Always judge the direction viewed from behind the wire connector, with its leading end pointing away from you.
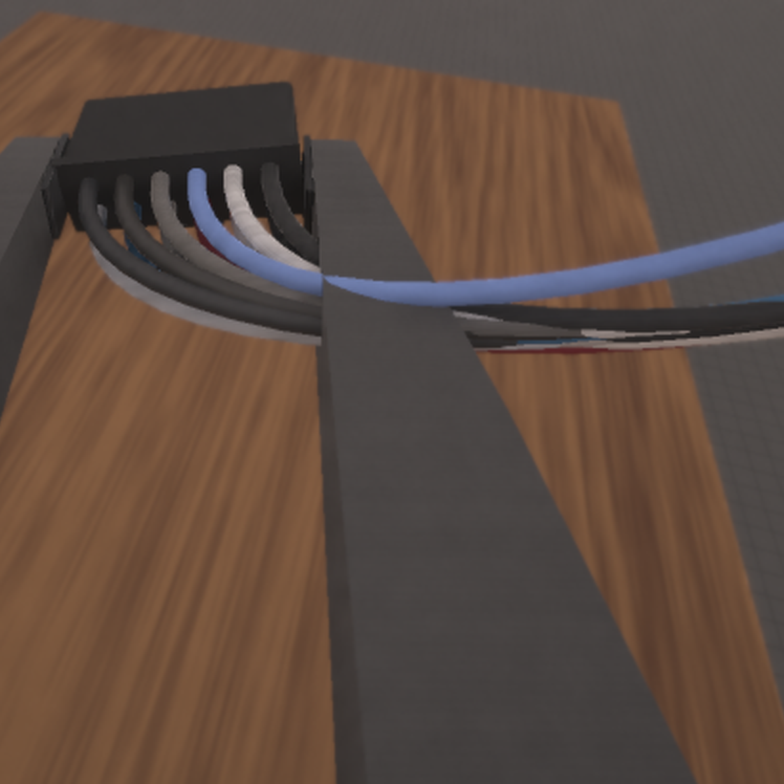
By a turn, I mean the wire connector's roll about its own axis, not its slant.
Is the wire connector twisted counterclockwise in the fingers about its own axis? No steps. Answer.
Yes

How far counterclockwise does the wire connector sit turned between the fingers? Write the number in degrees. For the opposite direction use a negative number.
7
